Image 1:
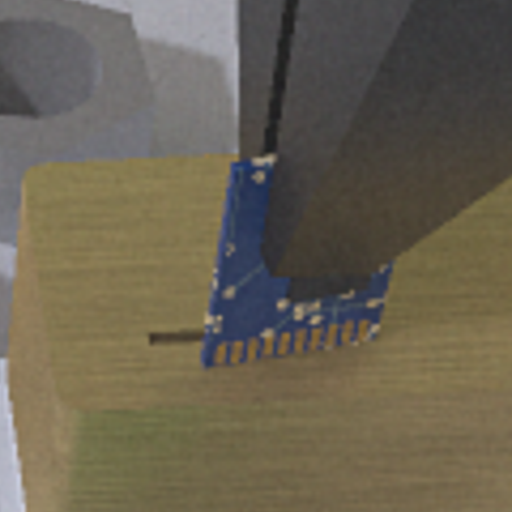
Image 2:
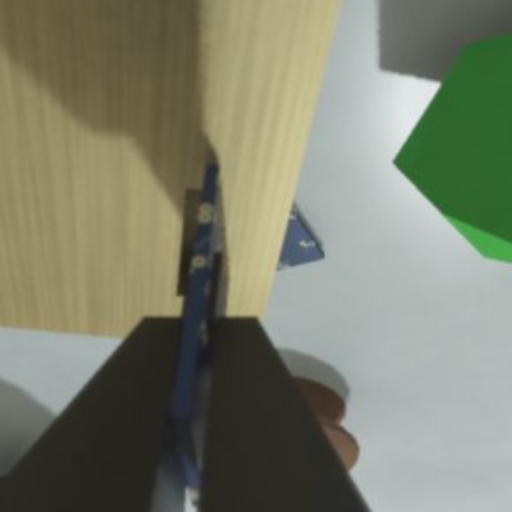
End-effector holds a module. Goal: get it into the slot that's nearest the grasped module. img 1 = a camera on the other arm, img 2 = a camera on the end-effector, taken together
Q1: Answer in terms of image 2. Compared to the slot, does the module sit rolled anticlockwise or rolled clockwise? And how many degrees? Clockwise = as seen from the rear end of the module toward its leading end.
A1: Anticlockwise, 9°

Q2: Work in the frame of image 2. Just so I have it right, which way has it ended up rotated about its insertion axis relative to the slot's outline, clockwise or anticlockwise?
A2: Anticlockwise

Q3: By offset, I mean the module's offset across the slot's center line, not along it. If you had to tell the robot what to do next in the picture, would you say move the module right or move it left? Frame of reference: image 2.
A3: I'd say move it left.

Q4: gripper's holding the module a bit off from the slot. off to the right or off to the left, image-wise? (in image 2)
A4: to the right

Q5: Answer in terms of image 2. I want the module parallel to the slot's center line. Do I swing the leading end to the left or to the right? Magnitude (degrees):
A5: Left, 1°

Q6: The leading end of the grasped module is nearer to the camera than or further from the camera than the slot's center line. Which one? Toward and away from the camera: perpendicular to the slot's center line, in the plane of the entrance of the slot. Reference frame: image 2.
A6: Nearer
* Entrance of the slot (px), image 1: (238, 334)
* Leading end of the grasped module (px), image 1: (287, 350)
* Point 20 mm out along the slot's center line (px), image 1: (262, 213)
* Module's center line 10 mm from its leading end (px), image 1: (299, 290)
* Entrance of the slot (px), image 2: (187, 247)
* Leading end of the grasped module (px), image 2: (219, 225)
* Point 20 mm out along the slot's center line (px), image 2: (172, 387)
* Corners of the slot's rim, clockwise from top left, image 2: (185, 188), (202, 190), (189, 297), (175, 296)
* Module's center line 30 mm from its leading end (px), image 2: (191, 455)
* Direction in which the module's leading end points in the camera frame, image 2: [0.05, -0.82, 0.58]
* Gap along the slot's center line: 0.000 m
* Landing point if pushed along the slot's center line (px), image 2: (219, 223)
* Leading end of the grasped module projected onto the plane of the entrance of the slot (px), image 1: (287, 352)

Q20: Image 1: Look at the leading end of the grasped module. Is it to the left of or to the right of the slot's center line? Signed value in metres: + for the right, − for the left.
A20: +0.006

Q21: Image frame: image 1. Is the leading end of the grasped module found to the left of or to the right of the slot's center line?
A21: Right
